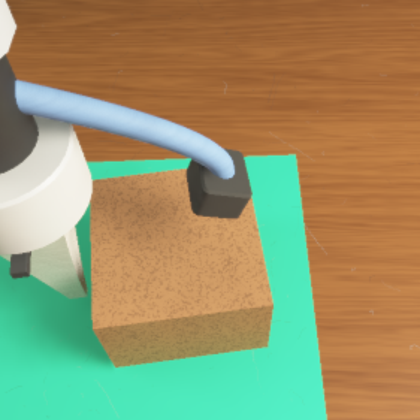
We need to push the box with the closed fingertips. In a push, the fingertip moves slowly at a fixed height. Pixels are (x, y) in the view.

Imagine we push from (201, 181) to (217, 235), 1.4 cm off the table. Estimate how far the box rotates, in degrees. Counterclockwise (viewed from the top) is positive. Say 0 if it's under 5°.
-12

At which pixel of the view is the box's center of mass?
(179, 264)

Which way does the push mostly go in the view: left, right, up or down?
down
